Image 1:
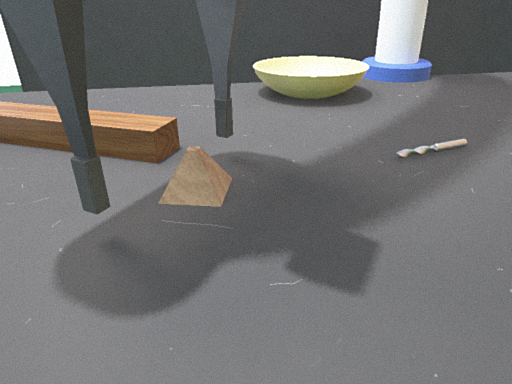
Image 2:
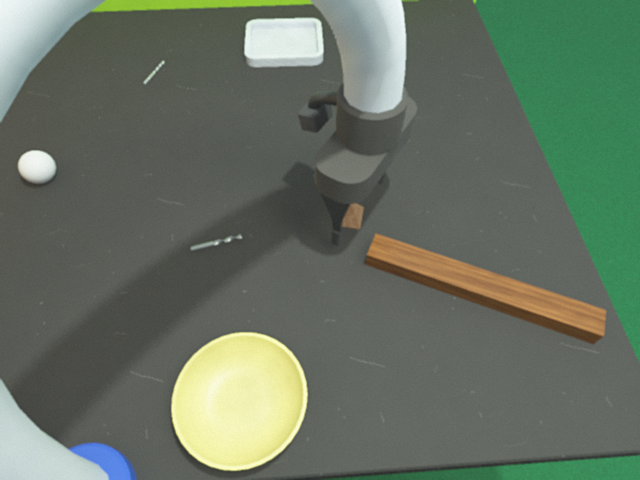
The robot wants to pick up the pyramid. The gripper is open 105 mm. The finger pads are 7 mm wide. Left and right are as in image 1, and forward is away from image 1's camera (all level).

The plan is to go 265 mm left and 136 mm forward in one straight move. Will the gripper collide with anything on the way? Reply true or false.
true
